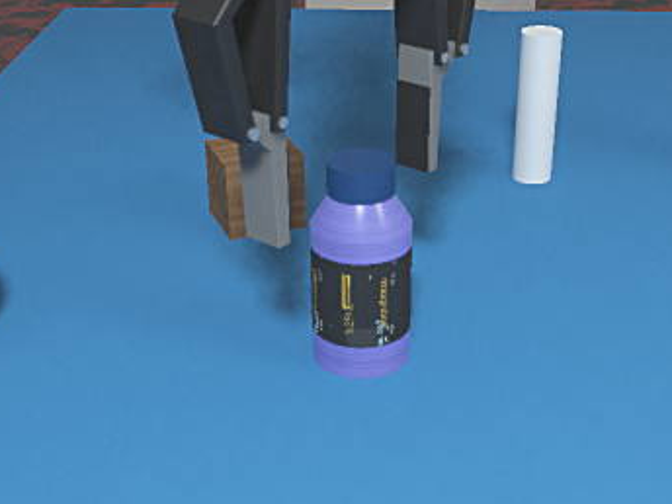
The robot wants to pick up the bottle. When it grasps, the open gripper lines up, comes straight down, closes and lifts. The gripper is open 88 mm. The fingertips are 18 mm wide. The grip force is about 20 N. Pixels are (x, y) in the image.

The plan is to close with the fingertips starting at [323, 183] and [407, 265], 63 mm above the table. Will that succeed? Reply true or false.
true
